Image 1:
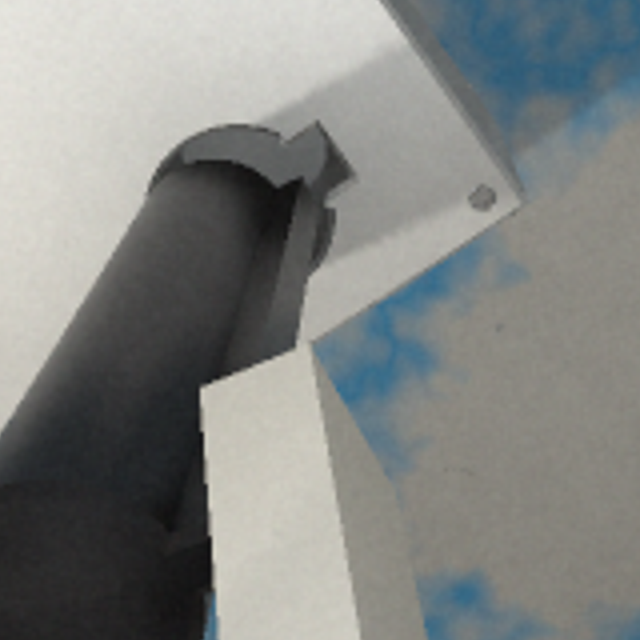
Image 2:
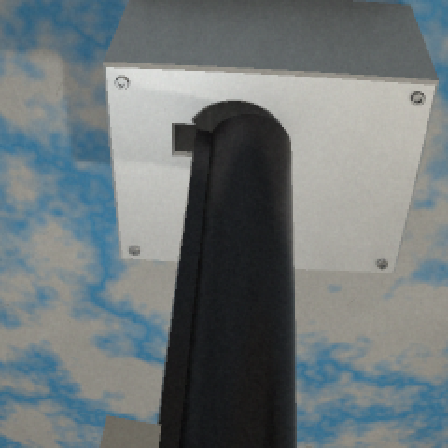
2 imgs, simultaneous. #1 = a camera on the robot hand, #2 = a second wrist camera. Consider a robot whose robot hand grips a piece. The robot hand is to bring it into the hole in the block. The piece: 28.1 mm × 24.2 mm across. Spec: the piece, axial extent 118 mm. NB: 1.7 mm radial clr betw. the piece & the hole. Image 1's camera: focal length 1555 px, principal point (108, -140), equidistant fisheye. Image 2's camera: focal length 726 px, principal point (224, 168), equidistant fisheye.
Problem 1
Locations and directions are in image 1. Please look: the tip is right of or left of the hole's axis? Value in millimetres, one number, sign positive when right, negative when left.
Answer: -2.9
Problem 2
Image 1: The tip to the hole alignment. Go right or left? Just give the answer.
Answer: Right
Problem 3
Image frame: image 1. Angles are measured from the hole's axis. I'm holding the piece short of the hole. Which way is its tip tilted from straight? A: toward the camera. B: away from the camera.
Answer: B
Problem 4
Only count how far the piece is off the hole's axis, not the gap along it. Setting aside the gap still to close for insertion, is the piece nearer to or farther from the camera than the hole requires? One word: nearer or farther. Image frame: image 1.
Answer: farther
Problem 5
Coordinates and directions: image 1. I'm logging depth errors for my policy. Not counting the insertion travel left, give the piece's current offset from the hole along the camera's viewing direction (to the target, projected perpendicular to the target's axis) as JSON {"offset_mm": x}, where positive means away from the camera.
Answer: {"offset_mm": 3.1}
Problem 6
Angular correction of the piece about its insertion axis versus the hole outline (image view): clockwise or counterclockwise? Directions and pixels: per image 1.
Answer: counterclockwise
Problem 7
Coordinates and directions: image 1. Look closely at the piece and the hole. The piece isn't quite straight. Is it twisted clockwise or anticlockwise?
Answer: clockwise
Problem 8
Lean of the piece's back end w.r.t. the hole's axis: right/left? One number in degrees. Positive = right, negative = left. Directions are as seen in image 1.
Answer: -2.5
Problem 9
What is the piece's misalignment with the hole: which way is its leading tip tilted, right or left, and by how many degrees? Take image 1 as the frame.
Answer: Right, 2.5 degrees
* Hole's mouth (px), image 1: (239, 216)
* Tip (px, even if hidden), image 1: (216, 233)
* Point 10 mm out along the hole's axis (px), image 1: (235, 236)
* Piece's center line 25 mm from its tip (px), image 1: (197, 281)
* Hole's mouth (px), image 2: (235, 142)
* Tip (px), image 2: (249, 144)
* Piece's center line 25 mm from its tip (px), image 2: (247, 203)
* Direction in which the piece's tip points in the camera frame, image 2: [0.05, -0.65, 0.76]
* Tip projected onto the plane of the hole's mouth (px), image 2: (249, 143)
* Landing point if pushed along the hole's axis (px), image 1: (217, 231)
